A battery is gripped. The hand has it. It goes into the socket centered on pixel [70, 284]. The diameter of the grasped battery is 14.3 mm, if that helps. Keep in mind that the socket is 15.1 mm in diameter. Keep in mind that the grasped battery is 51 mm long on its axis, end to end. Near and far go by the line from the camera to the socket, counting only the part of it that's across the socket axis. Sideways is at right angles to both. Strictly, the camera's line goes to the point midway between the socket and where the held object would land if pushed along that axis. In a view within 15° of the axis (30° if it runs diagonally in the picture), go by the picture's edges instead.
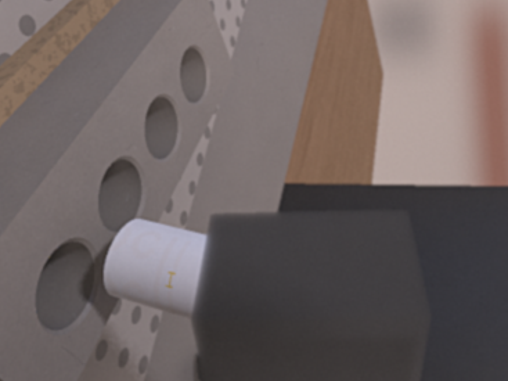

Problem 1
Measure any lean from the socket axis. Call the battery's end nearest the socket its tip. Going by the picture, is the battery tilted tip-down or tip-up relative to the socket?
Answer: tip-up
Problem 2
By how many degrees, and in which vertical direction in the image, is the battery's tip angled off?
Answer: 9.4° up
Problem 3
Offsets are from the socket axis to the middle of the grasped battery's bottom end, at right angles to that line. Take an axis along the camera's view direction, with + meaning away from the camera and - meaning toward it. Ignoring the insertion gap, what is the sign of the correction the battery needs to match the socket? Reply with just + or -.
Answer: -
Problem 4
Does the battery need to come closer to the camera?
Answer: Yes.
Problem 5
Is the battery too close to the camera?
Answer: No.
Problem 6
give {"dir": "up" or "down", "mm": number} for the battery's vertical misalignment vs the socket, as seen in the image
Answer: {"dir": "up", "mm": 6}
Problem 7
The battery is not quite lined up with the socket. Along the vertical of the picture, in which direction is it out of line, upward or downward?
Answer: Upward
